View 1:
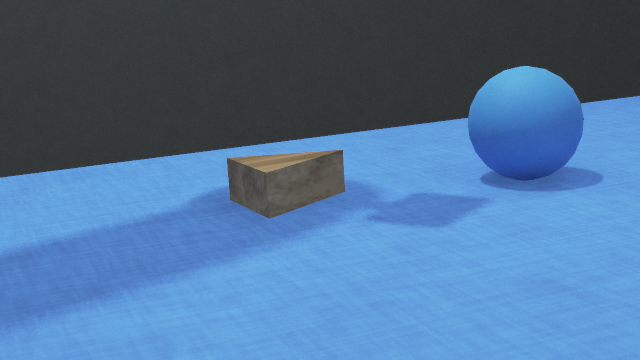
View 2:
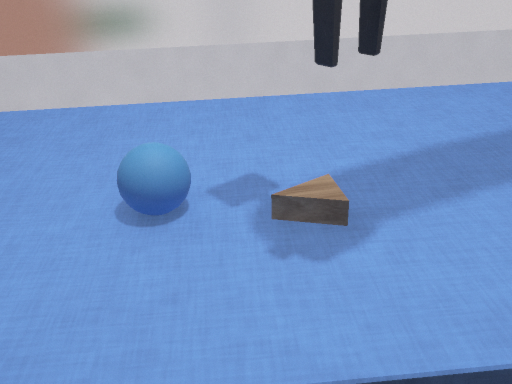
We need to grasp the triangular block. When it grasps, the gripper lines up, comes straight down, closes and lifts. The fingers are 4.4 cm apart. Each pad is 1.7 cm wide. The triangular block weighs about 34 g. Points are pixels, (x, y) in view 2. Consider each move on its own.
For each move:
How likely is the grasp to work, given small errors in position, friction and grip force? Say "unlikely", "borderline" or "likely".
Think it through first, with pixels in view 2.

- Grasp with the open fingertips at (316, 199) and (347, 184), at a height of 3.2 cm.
Way in: clear.
Between the pads: nothing. They close 0.5 cm short of it.
Answer: unlikely

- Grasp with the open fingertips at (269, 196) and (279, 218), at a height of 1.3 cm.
Way in: clear.
The fingers overlap it by 1.5 cm from their tips.
Width at the pads: 1.0 cm
Once gripped, the pads press on it about 25° from head-on.
Weight: about 34 g
Center of mass: (316, 201), 3.9 cm horizontally from the middle of where it's gripped
The pads can hold that.
Answer: likely
